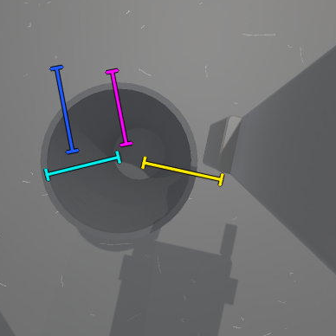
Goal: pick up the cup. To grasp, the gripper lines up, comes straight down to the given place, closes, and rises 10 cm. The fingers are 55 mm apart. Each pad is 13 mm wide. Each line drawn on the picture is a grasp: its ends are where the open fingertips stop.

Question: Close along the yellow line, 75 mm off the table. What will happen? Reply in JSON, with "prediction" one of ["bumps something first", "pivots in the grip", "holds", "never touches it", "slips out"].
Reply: {"prediction": "holds"}
